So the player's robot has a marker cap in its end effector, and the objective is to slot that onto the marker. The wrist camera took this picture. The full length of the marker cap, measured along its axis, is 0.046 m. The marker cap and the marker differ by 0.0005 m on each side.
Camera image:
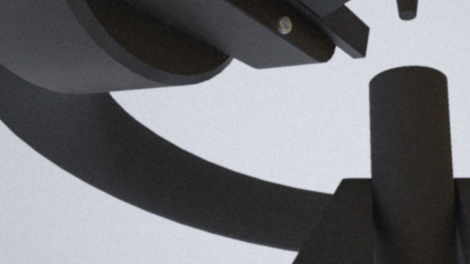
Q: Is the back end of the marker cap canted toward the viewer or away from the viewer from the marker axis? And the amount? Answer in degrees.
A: 0°
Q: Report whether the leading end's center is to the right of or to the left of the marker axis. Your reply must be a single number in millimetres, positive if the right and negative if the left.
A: 0
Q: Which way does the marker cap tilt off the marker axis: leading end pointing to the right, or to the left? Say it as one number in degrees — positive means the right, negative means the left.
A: -1
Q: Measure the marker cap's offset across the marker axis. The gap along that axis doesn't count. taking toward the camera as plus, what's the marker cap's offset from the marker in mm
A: -3 mm
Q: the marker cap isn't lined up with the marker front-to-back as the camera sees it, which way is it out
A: back, away from the camera
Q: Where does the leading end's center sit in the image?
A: (407, 82)
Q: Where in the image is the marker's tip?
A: (407, 15)
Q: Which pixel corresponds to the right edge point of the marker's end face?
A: (416, 15)
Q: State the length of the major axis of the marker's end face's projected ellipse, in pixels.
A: 18 px
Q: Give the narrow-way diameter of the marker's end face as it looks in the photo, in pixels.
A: 10 px
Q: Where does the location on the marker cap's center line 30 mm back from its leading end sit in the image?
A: (414, 240)
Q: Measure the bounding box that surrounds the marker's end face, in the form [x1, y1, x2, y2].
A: [398, 10, 416, 20]
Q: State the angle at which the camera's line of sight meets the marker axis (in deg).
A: 58°
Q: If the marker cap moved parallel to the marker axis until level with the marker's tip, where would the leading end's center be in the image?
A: (406, 23)
